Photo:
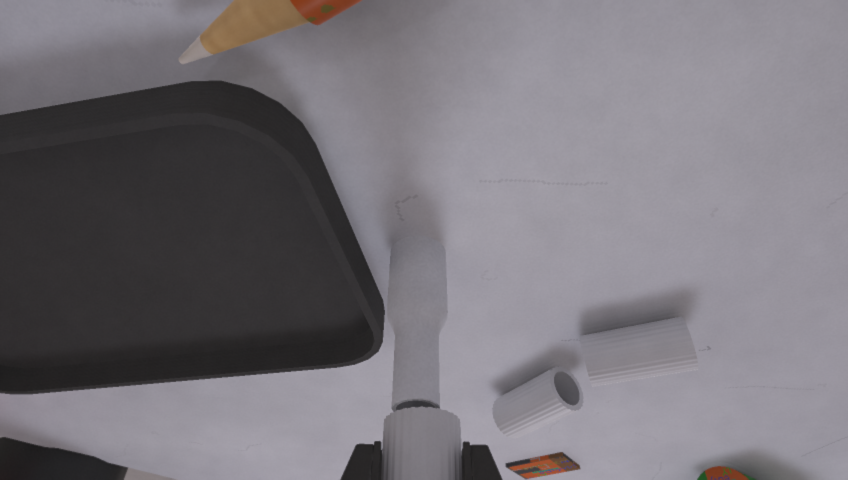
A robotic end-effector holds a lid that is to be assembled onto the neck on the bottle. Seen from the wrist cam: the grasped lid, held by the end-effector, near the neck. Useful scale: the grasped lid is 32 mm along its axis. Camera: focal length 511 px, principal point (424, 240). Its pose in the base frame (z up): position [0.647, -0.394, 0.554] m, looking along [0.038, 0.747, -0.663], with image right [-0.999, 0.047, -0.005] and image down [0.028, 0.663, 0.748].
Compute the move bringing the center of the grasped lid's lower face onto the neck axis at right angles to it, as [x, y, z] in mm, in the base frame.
[1.4, -1.0, 0.0]
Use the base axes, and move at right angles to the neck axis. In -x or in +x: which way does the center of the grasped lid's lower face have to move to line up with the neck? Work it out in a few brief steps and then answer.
Move right ≈ -1.4 mm, along [-1.00, 0.06, 0.00]
Move away from the camera ≈ -1.0 mm, along [0.06, 1.00, 0.00]
x: -1.4 × -1.0 + -1.0 × 0.06 = 1.3 mm
=> +x
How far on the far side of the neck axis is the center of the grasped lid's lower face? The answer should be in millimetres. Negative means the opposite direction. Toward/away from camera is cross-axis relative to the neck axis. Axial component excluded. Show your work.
Leading end at (422, 422), neck at (415, 409)
Gap along the axis ≈ 2.6 mm
Pushed straight on, it lands at (422, 411)
Its miss has a component of 1.8 px away from the camera
Scale that way ≈ 1.88 px/mm
Offset = 1.8 / 1.88 = 1.0 mm
=> +1.0
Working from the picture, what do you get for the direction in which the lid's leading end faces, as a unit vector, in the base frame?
[0.00, -0.01, -1.00]
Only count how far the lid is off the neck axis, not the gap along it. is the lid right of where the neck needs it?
yes
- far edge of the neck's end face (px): (415, 418)
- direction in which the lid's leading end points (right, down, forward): [0.00, -0.75, 0.66]
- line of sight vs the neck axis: 67 degrees
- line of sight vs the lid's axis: 69 degrees
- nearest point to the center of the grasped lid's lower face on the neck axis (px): (415, 420)
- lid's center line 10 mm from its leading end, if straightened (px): (421, 470)
